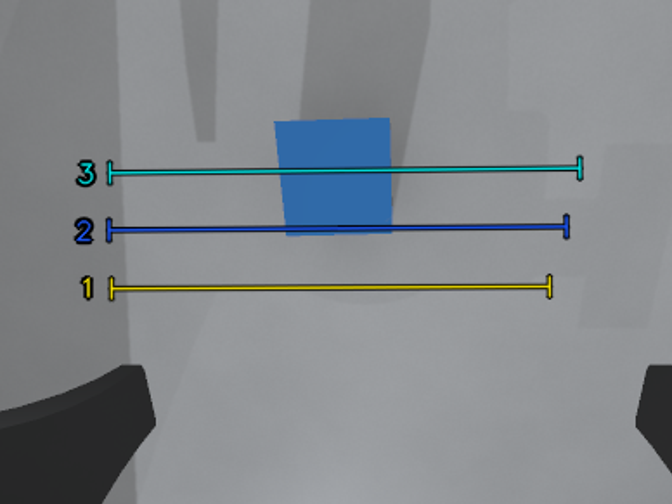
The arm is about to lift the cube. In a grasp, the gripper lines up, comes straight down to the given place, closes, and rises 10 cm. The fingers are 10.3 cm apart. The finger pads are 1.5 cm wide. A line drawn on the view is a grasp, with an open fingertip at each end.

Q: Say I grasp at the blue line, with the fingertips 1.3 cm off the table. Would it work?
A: Yes.
